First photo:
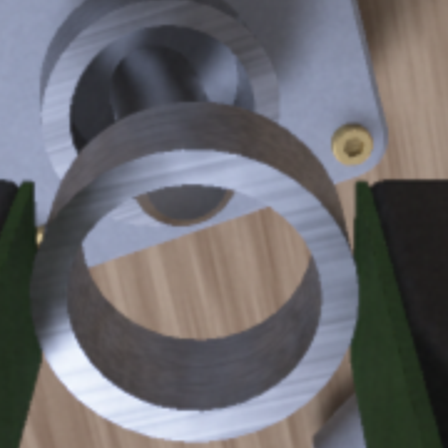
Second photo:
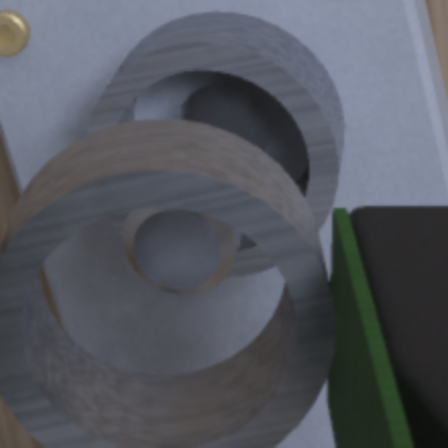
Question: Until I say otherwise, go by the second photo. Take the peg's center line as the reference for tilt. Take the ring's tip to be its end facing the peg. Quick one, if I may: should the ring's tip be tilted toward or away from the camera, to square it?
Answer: Toward

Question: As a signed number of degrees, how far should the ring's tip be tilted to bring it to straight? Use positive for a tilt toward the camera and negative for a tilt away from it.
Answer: +5°

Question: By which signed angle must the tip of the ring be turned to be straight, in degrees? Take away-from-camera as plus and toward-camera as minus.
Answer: -5°

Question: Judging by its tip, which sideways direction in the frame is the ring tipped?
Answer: Left

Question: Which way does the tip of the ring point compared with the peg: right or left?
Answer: Left

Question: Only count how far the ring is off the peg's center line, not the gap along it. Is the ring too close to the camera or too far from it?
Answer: Too close

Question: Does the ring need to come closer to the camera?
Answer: No.
